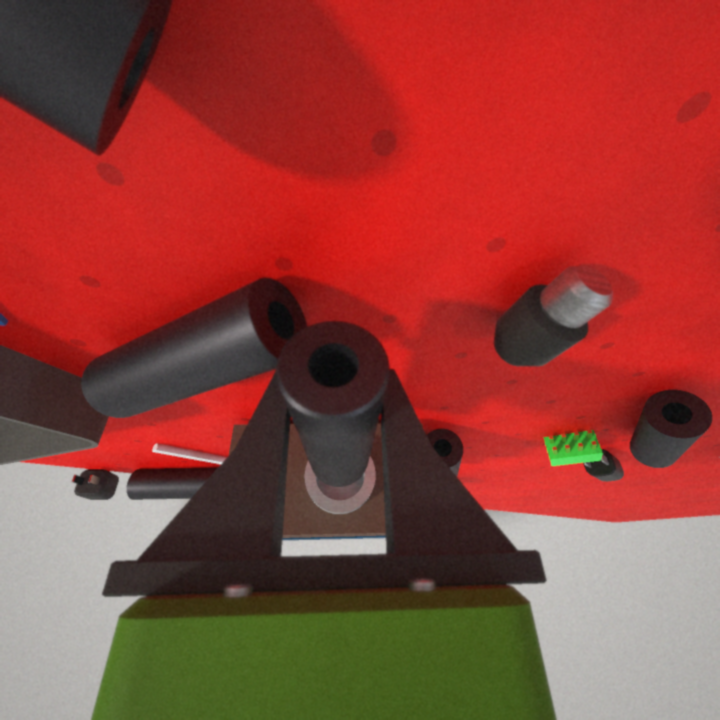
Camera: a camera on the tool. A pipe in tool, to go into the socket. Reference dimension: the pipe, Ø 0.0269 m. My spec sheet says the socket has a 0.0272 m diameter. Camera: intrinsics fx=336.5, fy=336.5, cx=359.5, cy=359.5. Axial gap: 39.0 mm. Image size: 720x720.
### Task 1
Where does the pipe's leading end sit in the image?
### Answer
[339, 455]
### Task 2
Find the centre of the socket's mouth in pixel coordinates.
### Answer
[340, 474]
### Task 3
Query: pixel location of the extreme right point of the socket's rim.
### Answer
[364, 474]
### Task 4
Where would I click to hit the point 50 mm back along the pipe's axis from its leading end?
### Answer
[336, 416]
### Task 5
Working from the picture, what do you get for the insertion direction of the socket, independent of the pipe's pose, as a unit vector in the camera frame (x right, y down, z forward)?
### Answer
[-0.04, 0.50, 0.86]
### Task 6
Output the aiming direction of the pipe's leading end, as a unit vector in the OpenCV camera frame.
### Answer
[-0.04, 0.50, 0.86]
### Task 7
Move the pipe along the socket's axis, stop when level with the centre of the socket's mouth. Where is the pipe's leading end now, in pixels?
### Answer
[340, 474]
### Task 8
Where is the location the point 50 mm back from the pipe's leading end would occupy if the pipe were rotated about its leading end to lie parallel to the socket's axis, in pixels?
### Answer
[337, 415]
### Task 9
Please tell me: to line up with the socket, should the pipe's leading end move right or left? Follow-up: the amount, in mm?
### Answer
right, 0.1 mm
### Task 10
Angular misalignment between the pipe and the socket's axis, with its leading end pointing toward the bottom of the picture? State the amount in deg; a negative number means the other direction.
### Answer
0
